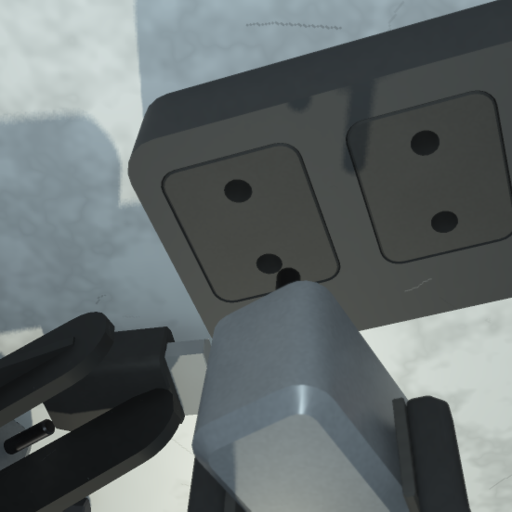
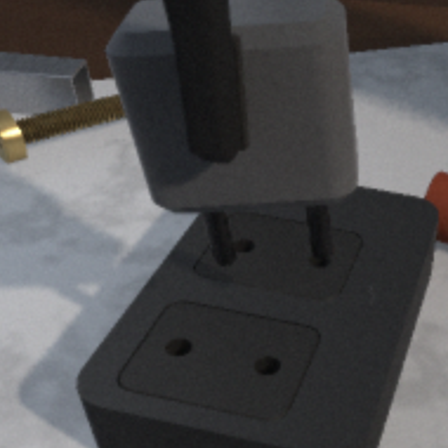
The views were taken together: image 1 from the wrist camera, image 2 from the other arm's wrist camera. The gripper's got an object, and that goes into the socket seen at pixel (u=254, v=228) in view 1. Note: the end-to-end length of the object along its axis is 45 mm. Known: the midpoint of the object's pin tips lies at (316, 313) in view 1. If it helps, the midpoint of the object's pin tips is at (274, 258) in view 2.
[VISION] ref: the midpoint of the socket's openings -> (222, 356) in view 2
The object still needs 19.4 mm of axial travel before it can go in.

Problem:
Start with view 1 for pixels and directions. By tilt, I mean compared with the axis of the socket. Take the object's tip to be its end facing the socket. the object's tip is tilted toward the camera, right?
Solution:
no

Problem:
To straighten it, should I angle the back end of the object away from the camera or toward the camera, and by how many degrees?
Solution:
Away from the camera, 7 degrees

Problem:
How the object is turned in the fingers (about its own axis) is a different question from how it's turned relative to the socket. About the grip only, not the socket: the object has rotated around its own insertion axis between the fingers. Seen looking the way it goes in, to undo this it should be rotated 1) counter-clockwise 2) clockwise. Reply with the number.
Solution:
2

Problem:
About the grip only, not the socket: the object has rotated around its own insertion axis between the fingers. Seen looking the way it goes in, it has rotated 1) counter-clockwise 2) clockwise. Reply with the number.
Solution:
1

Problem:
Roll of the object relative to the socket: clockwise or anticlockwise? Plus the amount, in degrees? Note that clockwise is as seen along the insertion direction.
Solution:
15° anticlockwise

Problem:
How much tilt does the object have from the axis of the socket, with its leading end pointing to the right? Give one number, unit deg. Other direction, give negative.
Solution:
1

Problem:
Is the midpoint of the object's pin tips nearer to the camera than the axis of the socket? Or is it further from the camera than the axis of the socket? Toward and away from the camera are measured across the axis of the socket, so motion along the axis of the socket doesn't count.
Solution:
further

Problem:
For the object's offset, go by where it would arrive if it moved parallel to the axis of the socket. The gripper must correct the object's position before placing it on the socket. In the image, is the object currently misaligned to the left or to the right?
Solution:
To the right

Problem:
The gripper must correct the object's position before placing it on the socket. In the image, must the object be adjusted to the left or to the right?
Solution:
To the left
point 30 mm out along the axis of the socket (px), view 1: (245, 332)
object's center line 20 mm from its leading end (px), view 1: (315, 383)
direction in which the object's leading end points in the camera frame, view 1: [0.01, -0.50, 0.87]
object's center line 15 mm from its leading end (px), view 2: (261, 188)
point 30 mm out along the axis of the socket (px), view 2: (205, 233)
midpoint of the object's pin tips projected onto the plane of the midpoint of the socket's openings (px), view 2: (279, 332)
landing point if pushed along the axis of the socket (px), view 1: (315, 249)

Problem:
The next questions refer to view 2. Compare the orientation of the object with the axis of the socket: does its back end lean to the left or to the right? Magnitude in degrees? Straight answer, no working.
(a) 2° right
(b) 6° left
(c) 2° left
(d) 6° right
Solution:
b

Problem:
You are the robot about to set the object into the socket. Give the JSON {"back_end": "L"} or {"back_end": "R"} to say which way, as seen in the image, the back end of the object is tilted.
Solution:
{"back_end": "L"}
